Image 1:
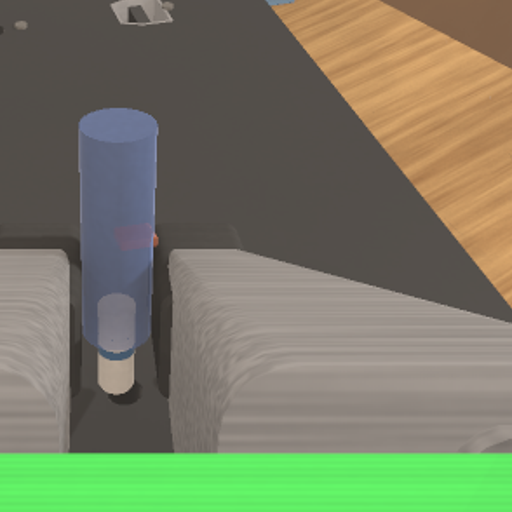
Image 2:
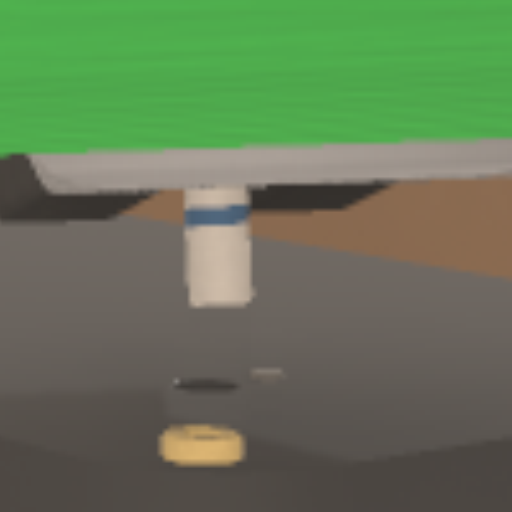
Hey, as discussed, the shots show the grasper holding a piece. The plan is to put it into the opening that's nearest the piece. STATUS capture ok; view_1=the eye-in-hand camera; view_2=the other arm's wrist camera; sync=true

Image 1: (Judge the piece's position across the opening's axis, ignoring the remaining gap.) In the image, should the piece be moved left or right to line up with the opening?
Right
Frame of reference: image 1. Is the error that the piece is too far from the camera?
No
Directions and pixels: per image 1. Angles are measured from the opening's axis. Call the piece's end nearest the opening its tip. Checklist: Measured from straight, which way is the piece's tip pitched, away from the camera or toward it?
The tip is pitched 9° toward the camera.
